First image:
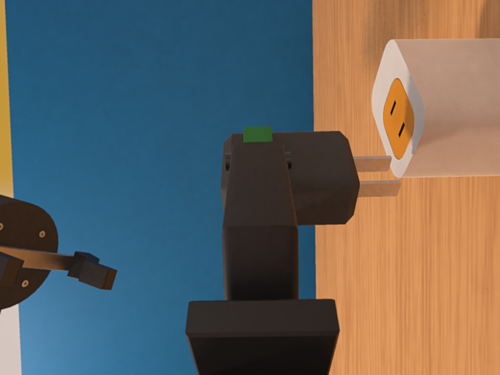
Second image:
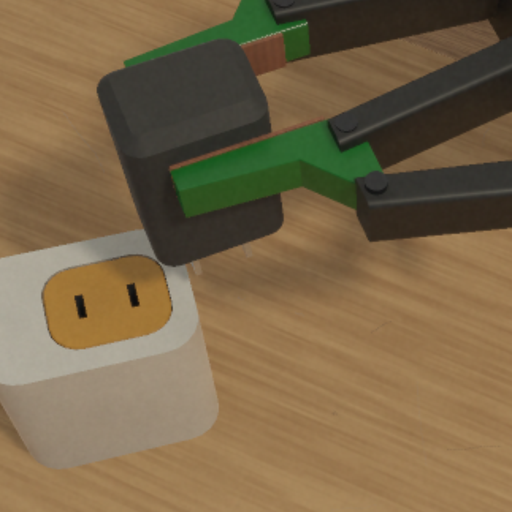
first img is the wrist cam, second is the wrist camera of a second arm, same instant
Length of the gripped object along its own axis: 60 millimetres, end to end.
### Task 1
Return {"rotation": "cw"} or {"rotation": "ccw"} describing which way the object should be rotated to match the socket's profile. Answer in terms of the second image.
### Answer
{"rotation": "cw"}

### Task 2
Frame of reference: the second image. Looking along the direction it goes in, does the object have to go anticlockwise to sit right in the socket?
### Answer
No

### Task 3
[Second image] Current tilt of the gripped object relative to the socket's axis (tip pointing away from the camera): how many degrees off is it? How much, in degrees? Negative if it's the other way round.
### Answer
2
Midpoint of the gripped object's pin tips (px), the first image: (394, 175)
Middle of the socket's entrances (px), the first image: (397, 118)
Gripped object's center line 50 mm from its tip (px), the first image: (251, 178)
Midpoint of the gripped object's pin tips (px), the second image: (220, 256)
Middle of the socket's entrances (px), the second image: (107, 300)
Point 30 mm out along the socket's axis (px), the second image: (80, 224)
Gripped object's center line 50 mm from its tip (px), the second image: (187, 119)
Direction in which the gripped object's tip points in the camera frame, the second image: [-0.03, 0.37, 0.93]
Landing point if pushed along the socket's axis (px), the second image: (224, 276)
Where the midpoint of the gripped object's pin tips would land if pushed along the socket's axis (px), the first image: (418, 175)

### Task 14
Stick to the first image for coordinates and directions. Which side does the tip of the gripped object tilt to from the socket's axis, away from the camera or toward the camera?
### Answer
Toward

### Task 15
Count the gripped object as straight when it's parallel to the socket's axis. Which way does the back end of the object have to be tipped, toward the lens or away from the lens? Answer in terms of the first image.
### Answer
Toward the lens
